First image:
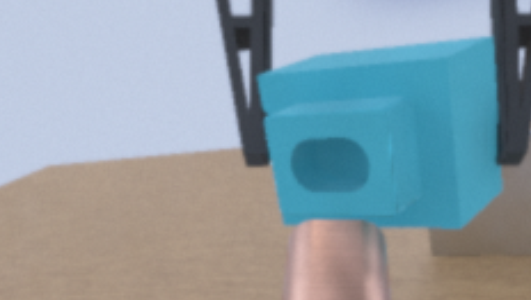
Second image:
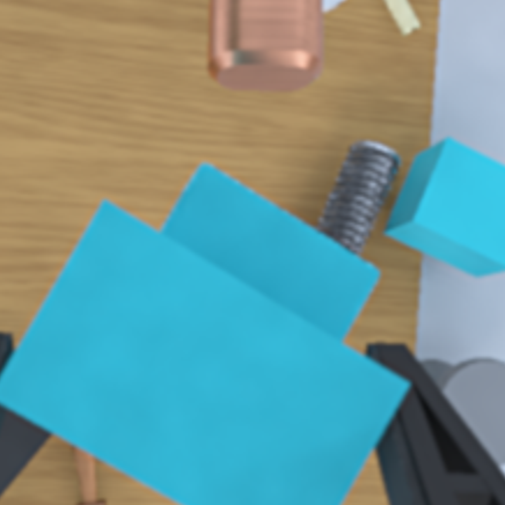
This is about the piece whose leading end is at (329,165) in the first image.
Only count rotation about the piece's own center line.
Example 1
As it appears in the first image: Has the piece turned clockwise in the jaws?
no

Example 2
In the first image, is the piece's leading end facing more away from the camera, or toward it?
toward

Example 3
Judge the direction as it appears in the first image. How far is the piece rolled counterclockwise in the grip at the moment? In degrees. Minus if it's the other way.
9
